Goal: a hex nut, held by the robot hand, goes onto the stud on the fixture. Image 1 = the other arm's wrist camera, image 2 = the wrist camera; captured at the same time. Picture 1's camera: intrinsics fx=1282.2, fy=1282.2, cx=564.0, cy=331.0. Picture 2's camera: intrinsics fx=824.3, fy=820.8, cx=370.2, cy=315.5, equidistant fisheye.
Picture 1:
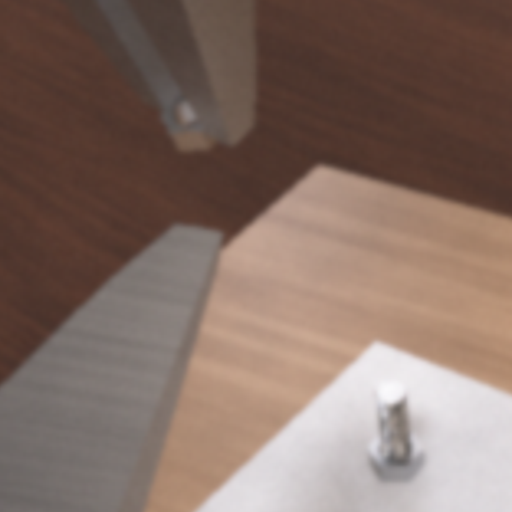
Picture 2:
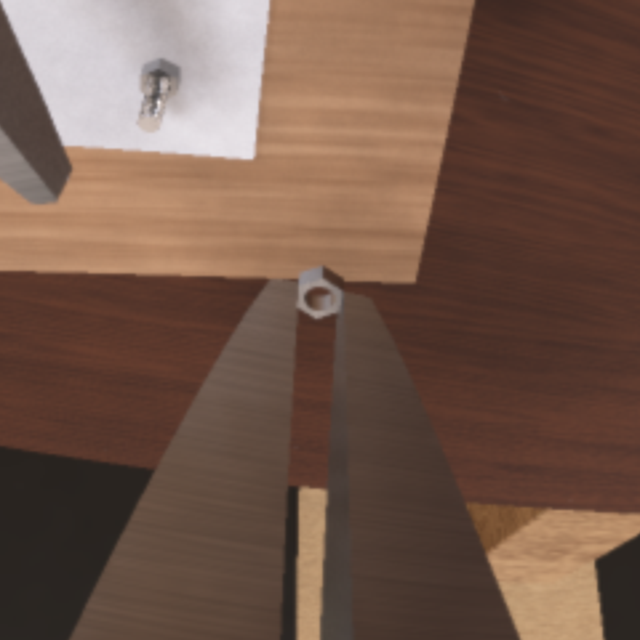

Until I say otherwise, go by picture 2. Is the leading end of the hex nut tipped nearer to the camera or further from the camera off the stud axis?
further
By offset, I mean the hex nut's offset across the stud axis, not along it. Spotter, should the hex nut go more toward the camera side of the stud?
Yes
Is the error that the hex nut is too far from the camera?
Yes
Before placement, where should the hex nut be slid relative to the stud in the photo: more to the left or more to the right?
It should be slid more to the left.
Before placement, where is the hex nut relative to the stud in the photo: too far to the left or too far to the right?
It's too far to the right.
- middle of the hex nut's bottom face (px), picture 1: [198, 132]
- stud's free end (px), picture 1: [391, 391]
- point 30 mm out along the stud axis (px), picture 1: [381, 264]
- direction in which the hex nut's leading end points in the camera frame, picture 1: [0.07, 0.57, 0.82]
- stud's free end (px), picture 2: [148, 124]
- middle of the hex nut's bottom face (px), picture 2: [320, 284]
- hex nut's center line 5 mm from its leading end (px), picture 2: [319, 298]
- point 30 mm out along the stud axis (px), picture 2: [127, 216]
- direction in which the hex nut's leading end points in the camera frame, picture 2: [-0.01, -0.63, 0.77]
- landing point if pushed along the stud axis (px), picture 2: [323, 154]
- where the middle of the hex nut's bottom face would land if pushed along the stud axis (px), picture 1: [229, 304]
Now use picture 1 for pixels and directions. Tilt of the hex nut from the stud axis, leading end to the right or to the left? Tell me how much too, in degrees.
9° right
